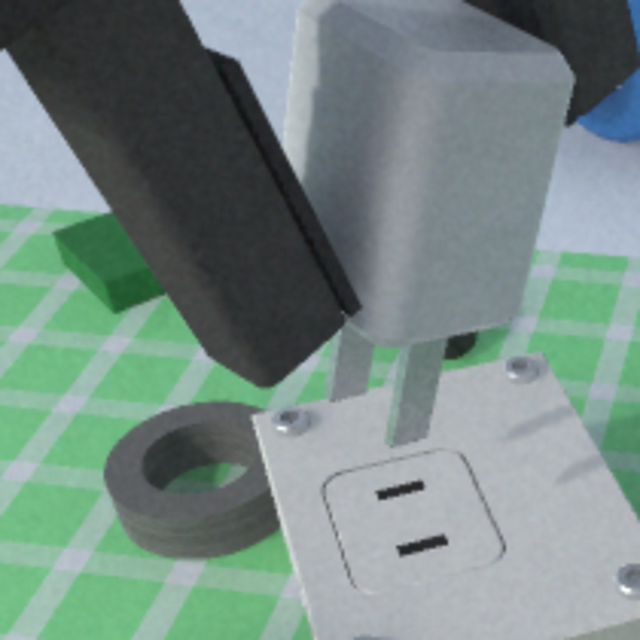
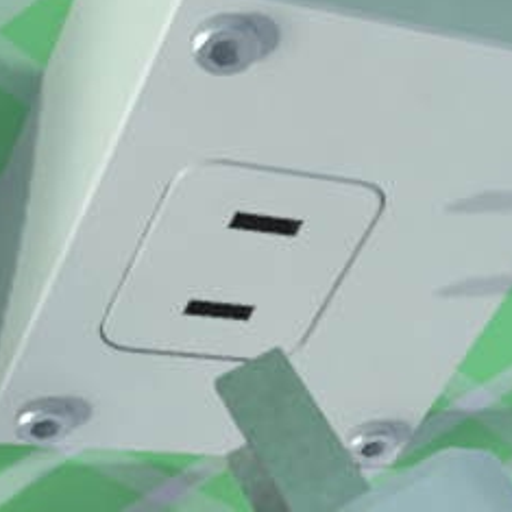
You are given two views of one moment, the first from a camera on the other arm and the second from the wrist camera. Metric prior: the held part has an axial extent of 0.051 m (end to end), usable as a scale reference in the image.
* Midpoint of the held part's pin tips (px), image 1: [374, 419]
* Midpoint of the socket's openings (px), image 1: [411, 517]
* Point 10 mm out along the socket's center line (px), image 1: [402, 464]
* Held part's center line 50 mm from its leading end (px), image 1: [441, 34]
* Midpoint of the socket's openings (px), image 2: [242, 268]
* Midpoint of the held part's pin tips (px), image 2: [250, 403]
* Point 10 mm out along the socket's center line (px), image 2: [258, 348]
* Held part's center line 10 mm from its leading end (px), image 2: [305, 492]
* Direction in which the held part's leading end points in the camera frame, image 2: [-0.54, -0.59, 0.60]
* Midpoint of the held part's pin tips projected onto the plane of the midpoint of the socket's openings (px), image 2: [223, 255]
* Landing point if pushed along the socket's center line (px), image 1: [392, 515]

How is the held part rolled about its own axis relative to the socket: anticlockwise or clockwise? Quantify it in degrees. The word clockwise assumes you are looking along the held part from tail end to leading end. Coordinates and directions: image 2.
Anticlockwise, 27°

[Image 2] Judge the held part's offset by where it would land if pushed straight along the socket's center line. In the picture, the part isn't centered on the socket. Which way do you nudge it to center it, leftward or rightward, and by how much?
Rightward, 2 mm

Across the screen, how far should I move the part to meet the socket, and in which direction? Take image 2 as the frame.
2 mm to the right

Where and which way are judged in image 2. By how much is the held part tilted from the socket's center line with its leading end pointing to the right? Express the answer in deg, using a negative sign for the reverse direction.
-18

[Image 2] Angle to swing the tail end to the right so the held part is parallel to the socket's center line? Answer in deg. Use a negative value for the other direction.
-18

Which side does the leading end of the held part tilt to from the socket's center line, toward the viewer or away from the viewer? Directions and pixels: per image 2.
Toward

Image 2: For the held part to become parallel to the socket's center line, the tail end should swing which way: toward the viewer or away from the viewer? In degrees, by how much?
Toward, 5°

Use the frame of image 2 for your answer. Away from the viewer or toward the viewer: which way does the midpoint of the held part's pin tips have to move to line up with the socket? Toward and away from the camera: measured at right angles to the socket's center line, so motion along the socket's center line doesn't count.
Away

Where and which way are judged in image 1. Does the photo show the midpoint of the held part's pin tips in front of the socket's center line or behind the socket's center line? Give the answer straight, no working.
Behind

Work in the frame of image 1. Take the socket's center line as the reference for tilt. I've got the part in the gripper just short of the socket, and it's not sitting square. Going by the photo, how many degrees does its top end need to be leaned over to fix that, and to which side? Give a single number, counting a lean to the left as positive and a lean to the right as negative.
17°

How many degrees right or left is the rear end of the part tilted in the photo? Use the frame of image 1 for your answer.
17° right.
